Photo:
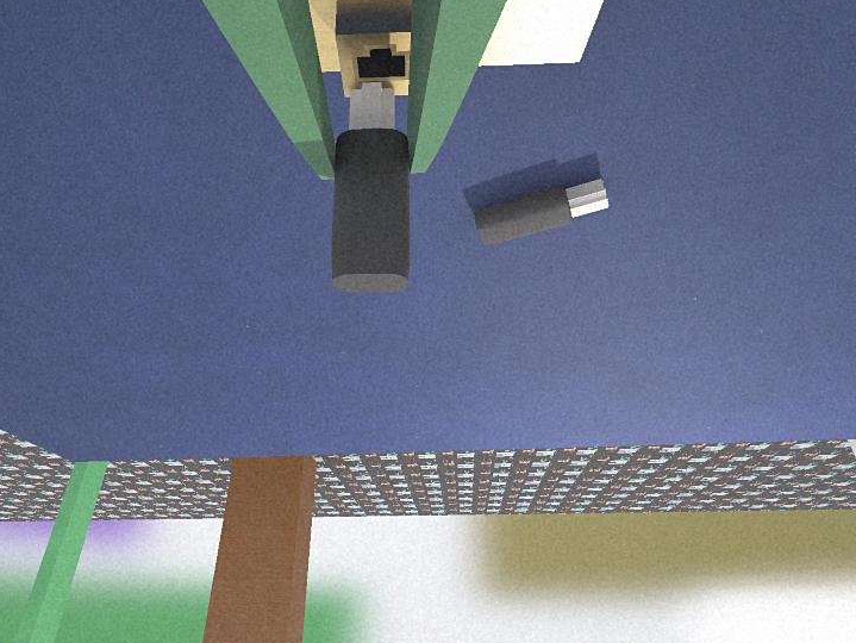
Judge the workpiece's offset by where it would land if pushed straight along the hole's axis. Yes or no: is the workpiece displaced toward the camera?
No

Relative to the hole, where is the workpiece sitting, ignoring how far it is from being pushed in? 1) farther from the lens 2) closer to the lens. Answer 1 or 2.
1

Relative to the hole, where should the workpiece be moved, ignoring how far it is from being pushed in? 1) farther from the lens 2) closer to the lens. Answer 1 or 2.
2

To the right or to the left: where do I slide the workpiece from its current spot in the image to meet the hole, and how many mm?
To the right, 2 mm

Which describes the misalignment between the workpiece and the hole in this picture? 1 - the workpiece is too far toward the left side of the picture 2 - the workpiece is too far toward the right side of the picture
1

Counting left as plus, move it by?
-2 mm
